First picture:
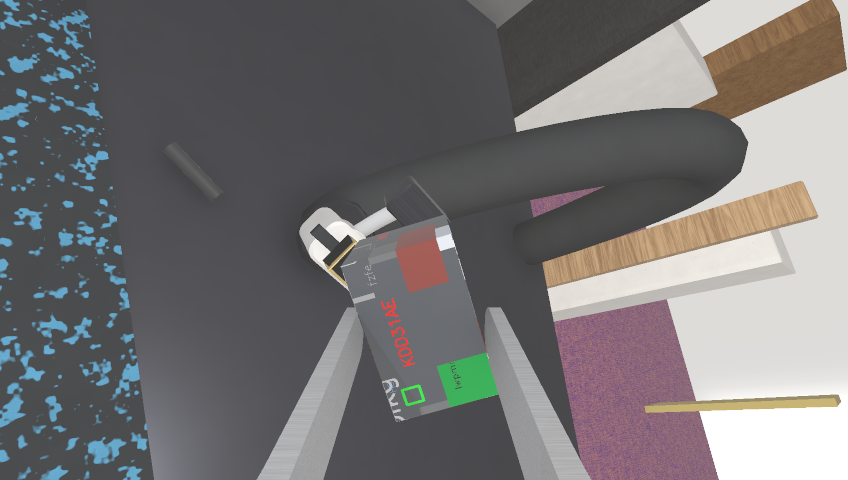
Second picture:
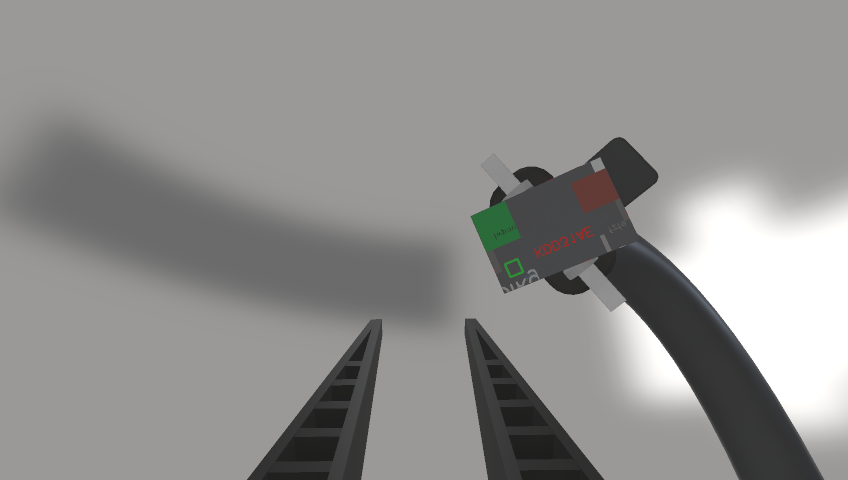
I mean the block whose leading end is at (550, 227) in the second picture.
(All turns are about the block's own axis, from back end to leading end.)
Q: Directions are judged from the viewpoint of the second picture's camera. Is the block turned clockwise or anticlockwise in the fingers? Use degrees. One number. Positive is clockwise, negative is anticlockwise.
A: 17.0
